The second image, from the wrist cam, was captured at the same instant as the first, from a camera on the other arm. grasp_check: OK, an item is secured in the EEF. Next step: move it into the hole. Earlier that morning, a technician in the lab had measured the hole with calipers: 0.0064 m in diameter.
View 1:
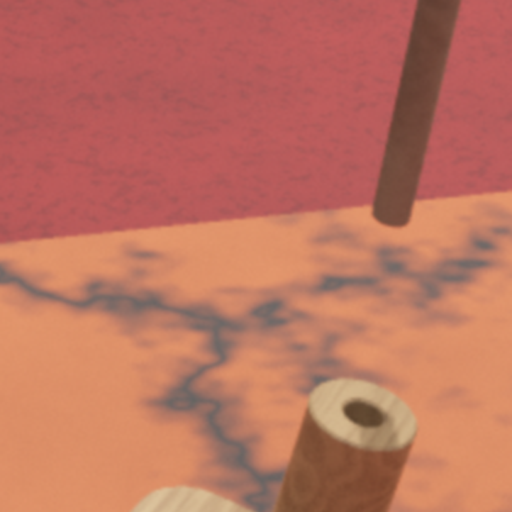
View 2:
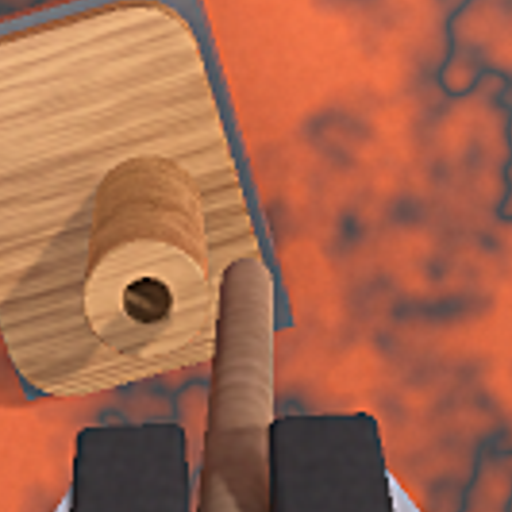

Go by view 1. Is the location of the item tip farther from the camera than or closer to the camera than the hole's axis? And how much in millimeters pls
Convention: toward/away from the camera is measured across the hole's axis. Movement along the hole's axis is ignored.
16.1 mm farther

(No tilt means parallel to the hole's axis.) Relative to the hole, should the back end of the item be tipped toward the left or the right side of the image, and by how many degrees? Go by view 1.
Toward the right side, 4.6 degrees

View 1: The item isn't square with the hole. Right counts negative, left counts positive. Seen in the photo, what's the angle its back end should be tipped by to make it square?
-4.6°

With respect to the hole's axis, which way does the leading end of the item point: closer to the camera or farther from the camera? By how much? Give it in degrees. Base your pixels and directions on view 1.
2.4° farther

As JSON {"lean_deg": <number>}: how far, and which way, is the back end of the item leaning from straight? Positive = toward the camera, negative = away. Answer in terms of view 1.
{"lean_deg": 2.4}
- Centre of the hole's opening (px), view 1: (364, 412)
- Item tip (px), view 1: (390, 216)
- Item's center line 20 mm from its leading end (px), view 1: (417, 97)
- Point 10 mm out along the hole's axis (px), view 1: (382, 359)
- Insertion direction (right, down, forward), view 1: [-0.32, 0.73, 0.60]
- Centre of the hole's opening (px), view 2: (146, 301)
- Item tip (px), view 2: (246, 282)
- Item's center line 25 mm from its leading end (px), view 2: (242, 365)
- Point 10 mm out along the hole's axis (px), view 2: (145, 332)
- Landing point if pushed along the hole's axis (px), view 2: (235, 212)
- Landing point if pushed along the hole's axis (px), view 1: (348, 345)

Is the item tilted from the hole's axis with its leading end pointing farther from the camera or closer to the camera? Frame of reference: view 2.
Farther

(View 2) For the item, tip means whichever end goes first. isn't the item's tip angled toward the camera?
no
